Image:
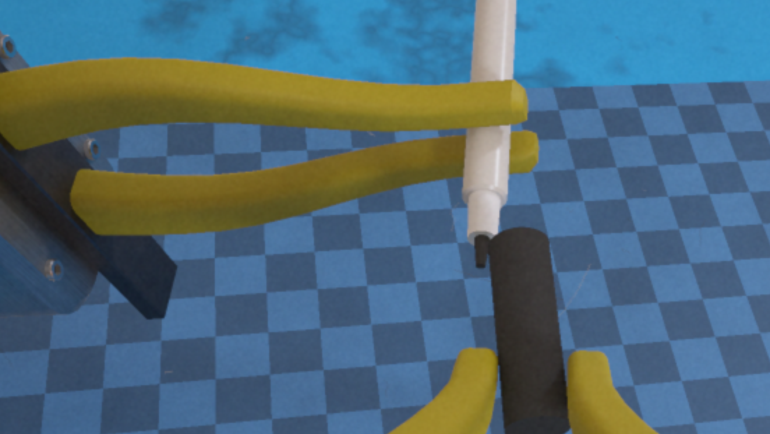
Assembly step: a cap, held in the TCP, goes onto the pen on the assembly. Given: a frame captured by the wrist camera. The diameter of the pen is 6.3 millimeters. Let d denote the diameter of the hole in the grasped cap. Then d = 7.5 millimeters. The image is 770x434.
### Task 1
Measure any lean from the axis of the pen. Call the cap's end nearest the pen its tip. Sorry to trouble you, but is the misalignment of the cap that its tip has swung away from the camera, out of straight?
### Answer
No
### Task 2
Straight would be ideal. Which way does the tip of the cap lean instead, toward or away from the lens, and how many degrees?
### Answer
Toward the lens, 2°
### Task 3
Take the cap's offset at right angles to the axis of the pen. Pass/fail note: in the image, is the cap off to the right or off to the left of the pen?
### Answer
Off to the right
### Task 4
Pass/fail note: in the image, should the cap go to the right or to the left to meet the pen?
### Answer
To the left
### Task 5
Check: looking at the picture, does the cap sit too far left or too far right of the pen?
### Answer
Too far right
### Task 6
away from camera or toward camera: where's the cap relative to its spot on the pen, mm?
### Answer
toward camera, 15.8 mm
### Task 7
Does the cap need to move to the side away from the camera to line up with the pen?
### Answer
Yes
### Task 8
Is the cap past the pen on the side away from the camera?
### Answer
No
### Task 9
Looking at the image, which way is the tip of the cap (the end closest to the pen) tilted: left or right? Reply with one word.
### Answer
left
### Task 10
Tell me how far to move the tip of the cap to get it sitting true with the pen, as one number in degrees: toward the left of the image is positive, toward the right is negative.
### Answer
-7°
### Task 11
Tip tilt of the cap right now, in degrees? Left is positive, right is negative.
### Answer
+7°
